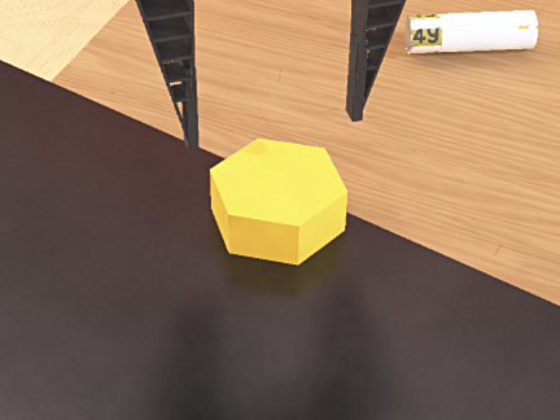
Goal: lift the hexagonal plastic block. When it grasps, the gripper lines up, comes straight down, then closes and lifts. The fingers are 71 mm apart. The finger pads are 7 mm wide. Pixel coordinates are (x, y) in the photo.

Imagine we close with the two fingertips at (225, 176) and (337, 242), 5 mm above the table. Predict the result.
It's held firmly, and lifts cleanly.
